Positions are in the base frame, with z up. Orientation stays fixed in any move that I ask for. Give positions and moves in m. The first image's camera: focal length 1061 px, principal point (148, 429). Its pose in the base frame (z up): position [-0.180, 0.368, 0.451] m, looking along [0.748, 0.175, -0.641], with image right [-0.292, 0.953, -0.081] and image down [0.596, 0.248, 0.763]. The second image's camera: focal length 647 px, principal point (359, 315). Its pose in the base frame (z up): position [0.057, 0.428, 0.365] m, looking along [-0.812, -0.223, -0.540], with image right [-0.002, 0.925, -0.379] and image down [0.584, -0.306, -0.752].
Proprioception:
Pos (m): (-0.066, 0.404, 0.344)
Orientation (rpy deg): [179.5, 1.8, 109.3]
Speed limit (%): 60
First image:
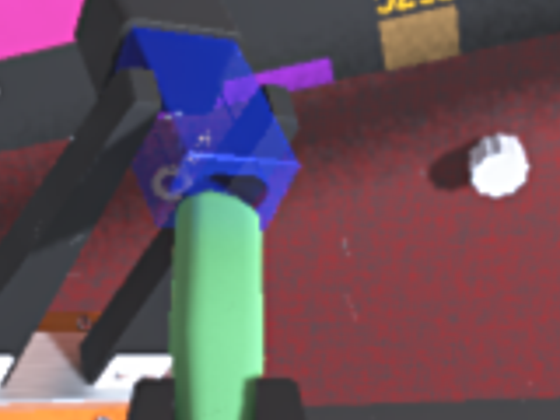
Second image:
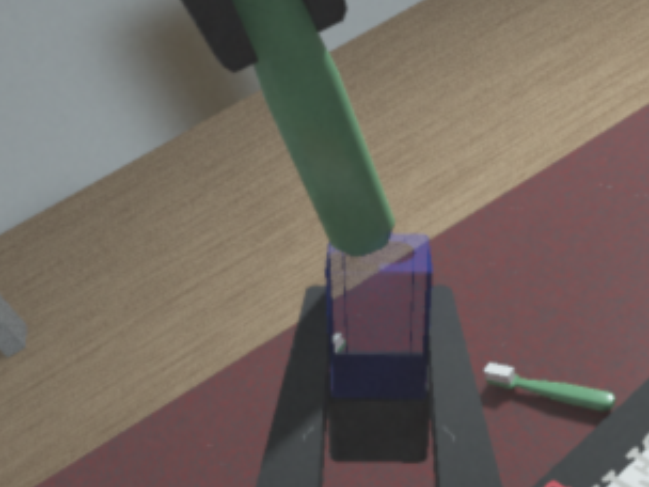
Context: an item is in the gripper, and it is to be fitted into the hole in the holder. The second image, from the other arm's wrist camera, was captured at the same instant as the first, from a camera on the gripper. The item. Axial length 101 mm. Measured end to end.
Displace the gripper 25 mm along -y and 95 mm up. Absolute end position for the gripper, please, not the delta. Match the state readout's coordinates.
(-0.066, 0.379, 0.439)
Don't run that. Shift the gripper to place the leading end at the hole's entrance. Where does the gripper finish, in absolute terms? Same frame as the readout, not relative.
(-0.067, 0.405, 0.342)
